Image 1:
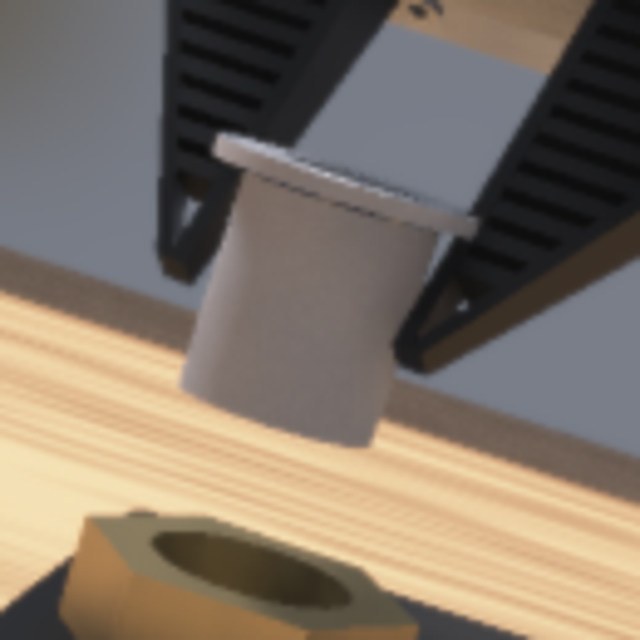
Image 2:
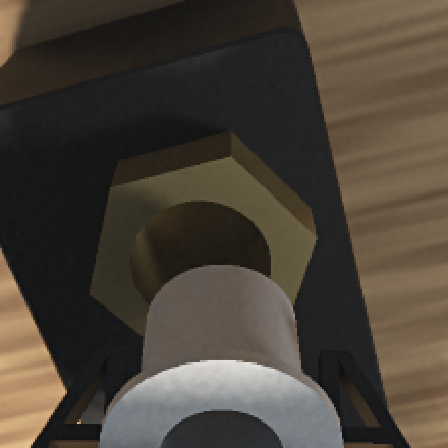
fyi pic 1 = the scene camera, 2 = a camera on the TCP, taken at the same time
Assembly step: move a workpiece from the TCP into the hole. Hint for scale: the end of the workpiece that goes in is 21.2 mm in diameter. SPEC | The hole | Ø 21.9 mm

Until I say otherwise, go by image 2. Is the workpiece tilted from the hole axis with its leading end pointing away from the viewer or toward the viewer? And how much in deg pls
toward, 4 degrees
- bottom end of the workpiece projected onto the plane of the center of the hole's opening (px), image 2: (222, 276)

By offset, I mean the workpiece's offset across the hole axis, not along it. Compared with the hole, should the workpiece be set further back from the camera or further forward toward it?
Further forward

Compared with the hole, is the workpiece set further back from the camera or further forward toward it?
Further back
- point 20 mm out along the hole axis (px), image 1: (305, 388)

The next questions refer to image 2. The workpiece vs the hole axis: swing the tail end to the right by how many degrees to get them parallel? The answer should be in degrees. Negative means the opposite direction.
-1
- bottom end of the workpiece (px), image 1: (274, 415)
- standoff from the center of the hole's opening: 0.016 m
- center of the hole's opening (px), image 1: (251, 569)
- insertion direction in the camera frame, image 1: [-0.28, 0.94, 0.20]
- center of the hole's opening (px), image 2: (201, 266)
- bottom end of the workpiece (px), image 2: (221, 328)
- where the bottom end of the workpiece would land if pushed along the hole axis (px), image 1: (232, 556)
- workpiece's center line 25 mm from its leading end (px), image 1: (348, 185)
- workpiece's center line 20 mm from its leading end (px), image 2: (221, 423)

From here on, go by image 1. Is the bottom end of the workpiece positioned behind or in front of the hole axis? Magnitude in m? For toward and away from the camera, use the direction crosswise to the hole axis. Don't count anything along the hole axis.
behind, 0.003 m

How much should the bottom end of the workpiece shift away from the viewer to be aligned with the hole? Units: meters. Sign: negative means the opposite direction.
-0.003
